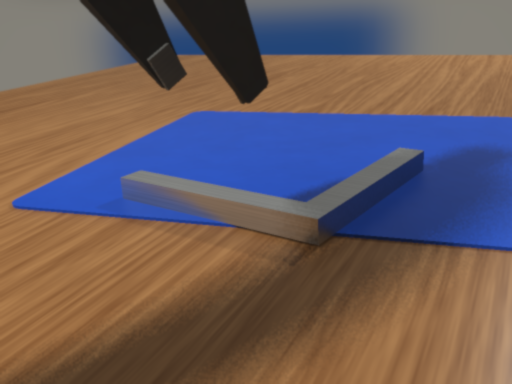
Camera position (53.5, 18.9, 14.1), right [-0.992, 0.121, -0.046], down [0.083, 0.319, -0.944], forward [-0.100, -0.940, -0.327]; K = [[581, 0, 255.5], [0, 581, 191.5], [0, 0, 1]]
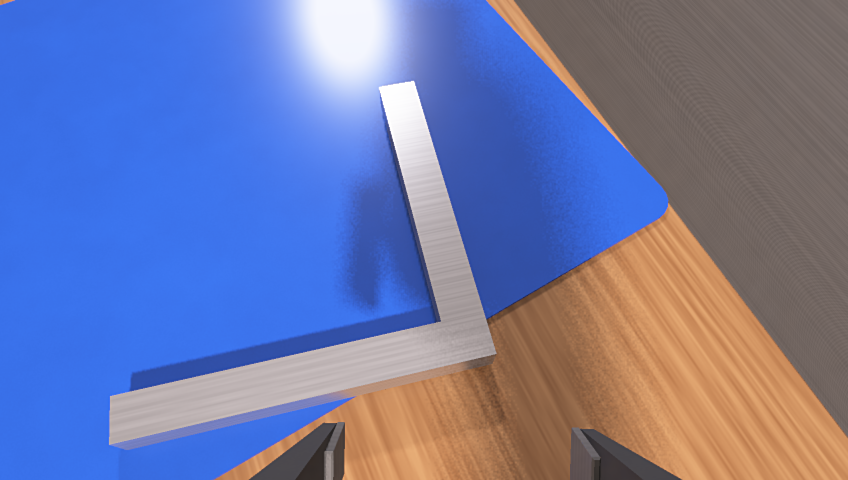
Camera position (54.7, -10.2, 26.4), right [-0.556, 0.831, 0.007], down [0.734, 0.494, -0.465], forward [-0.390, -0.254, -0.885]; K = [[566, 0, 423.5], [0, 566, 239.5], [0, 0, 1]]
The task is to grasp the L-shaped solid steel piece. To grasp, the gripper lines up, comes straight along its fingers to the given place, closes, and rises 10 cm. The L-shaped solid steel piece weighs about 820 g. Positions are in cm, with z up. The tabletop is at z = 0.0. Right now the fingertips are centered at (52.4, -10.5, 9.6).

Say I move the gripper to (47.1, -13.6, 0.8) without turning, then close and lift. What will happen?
A finger hits the L-shaped solid steel piece on the way in.
